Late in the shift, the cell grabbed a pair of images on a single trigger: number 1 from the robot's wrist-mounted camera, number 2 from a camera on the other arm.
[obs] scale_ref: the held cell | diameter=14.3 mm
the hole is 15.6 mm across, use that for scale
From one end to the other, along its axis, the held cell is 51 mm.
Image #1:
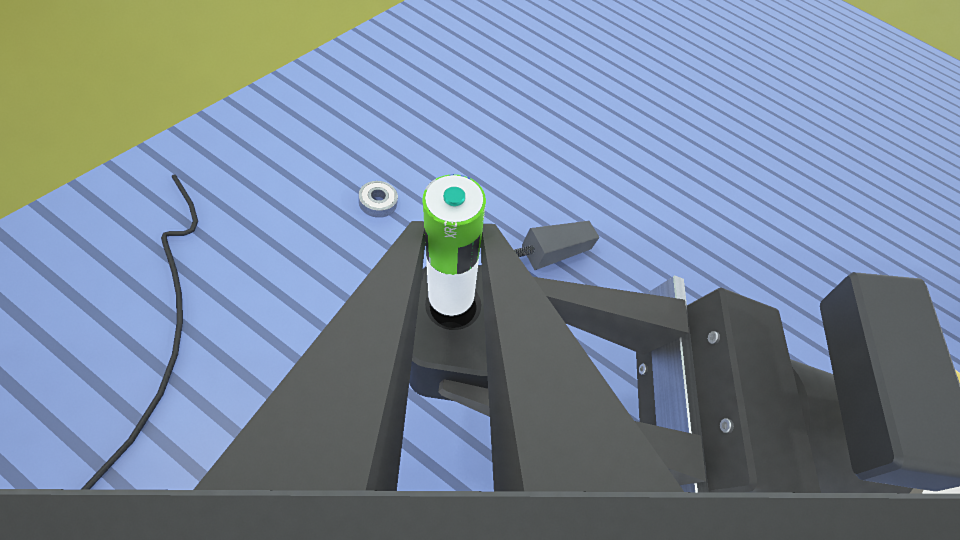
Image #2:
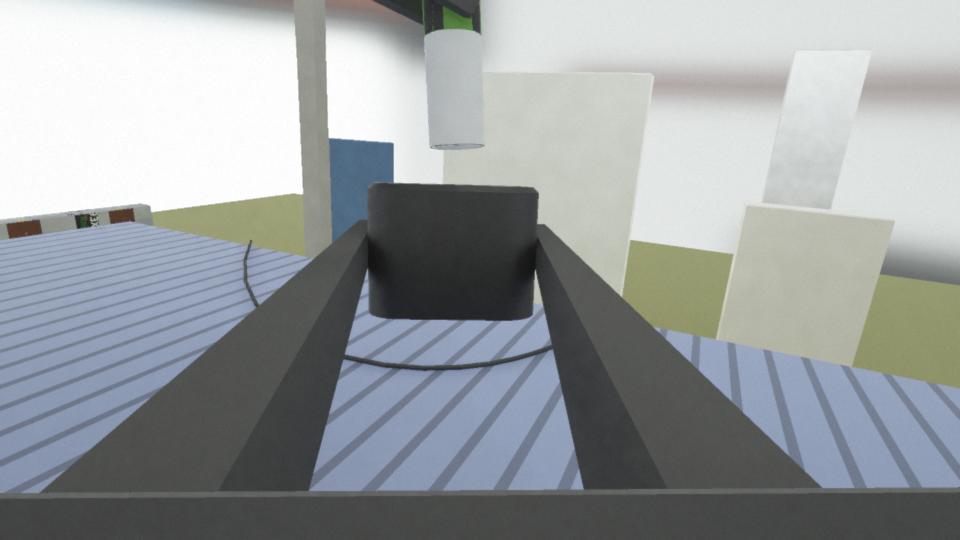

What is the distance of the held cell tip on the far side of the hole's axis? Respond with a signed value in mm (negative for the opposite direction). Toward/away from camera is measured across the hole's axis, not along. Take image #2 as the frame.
0.8
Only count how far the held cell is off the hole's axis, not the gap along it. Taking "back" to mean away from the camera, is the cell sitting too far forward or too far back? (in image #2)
too far back
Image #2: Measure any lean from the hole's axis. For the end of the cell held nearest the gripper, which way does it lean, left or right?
left
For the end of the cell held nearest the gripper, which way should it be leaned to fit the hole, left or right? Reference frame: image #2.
right
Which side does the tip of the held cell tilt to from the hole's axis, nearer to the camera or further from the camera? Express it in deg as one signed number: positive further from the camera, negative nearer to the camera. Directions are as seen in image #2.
-1.1
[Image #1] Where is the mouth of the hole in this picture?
(453, 304)
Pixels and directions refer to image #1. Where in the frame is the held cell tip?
(451, 294)
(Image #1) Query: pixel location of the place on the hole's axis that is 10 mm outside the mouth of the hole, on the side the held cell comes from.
(454, 289)
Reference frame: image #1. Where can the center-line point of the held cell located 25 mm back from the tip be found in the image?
(452, 254)
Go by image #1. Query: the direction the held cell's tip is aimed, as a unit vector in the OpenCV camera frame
[-0.06, 0.48, 0.88]
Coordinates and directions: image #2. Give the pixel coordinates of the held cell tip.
(457, 147)
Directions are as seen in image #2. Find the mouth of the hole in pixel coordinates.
(463, 184)
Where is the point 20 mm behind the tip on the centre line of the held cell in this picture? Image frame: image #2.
(454, 66)
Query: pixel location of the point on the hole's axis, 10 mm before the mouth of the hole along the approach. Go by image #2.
(463, 145)
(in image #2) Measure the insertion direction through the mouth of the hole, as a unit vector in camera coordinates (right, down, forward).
[-0.03, 0.98, 0.18]
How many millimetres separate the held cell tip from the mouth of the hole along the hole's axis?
9.3 mm
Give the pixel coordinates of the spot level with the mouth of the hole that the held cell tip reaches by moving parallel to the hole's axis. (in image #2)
(456, 184)
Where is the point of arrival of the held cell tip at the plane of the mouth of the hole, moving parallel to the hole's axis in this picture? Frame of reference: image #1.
(450, 308)
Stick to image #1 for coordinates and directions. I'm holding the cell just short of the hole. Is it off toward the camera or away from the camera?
It's off toward the camera.
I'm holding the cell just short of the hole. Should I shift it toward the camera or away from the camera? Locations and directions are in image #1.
I should shift it away from the camera.
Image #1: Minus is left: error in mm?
-0.9 mm
